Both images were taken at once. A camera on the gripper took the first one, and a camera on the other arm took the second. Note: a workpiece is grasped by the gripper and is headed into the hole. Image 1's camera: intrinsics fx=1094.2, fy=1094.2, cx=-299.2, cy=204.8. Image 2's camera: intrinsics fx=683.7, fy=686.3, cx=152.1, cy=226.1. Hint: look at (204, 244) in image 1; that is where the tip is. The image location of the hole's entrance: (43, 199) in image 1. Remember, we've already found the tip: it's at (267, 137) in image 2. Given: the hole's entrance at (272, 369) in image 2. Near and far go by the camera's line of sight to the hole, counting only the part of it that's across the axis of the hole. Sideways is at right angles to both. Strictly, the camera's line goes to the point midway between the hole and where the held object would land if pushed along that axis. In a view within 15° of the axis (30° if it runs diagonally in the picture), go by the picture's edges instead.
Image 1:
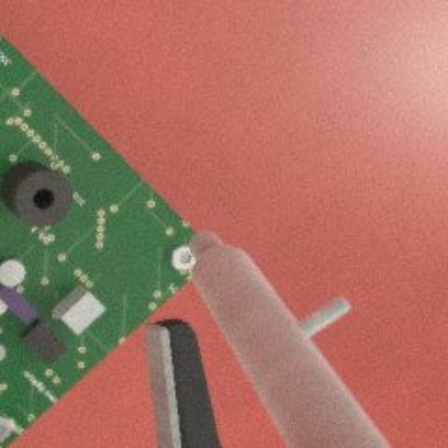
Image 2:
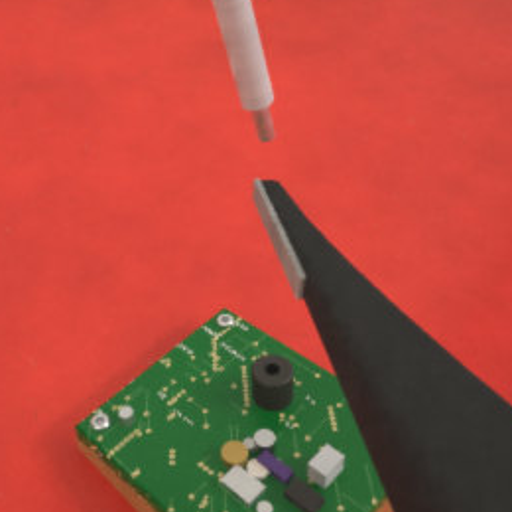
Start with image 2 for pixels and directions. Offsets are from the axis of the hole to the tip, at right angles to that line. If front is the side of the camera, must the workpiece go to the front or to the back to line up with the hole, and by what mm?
To the front, 7.8 mm.

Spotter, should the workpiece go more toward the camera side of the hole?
Yes

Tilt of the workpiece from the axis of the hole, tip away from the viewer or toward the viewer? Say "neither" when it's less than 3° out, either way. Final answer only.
away

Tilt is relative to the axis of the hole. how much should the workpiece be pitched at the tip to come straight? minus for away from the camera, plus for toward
+7°

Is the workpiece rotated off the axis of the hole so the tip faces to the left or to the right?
right
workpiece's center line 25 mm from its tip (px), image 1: (254, 321)
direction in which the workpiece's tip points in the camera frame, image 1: [0.20, -0.31, 0.93]
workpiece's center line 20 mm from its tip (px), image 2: (247, 61)
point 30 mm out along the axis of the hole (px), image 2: (271, 288)
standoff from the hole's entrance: 68.8 mm
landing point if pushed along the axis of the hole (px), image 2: (270, 348)
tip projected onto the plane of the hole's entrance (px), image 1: (46, 159)
